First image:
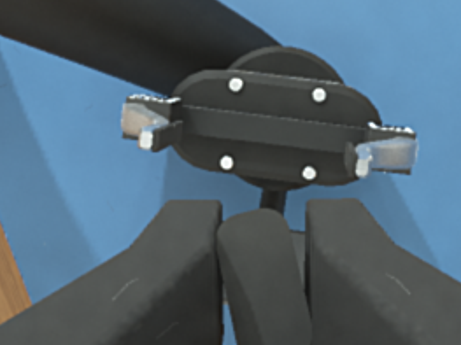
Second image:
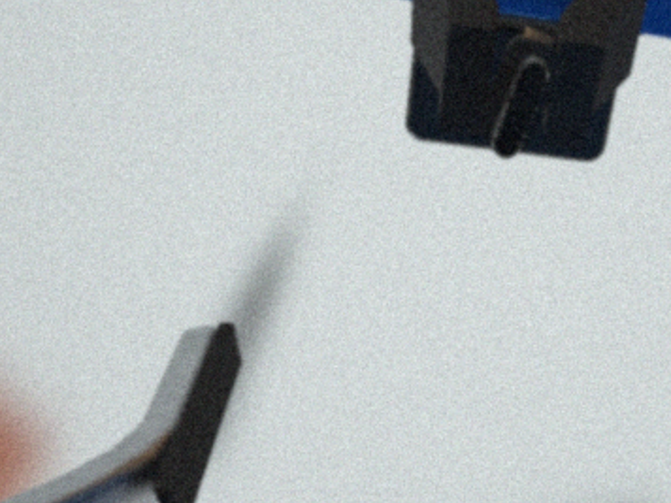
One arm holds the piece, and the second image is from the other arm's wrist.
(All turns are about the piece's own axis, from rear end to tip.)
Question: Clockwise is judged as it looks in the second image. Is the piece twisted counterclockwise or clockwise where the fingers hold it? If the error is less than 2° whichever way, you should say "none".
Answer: clockwise
